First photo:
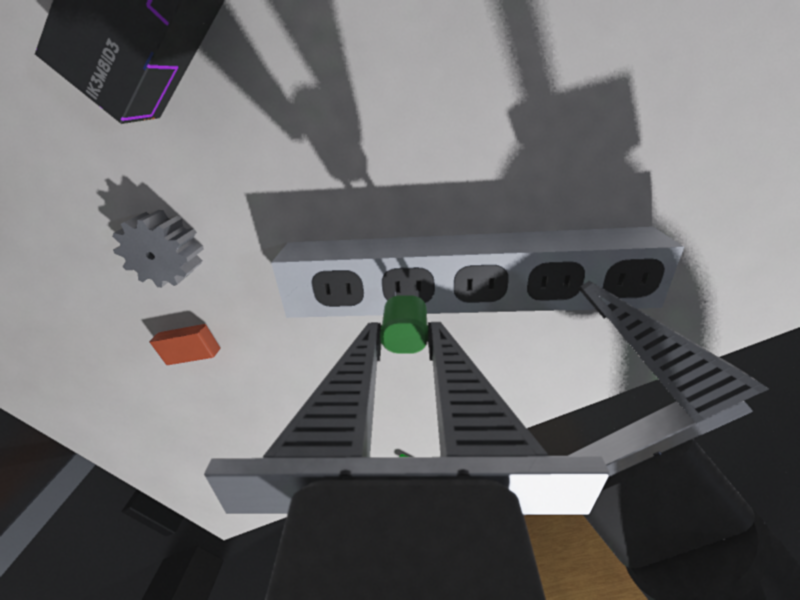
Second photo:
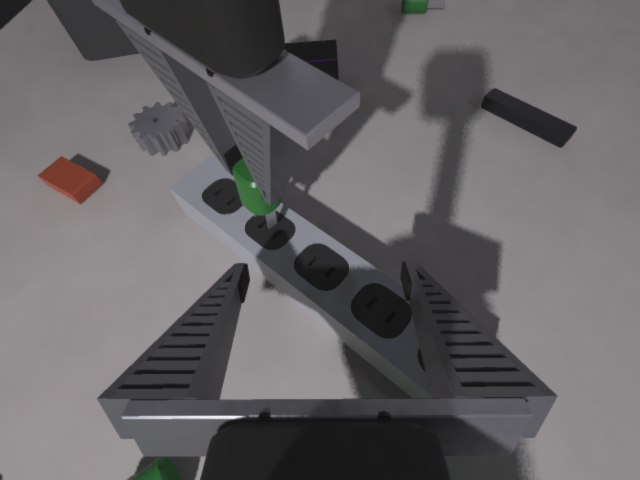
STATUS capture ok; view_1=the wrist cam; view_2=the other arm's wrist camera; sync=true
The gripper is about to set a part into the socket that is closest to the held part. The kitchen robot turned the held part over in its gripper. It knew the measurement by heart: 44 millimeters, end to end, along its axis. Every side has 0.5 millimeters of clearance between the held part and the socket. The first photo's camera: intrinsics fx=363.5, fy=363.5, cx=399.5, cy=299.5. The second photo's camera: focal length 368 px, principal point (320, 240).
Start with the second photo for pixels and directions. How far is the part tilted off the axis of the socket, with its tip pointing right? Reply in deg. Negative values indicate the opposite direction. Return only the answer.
-3.5
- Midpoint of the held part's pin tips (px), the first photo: (405, 295)
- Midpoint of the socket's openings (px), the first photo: (408, 286)
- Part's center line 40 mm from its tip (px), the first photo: (404, 333)
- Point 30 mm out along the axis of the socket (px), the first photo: (406, 314)
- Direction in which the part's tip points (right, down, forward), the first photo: [0.03, -0.47, 0.88]
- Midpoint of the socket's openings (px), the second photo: (269, 228)
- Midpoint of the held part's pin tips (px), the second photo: (265, 219)
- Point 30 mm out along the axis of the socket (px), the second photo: (260, 198)
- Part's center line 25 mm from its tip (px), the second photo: (259, 192)
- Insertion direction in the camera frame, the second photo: [0.06, 0.52, 0.85]
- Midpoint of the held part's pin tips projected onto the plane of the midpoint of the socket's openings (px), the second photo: (268, 227)
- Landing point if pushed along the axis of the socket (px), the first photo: (406, 287)
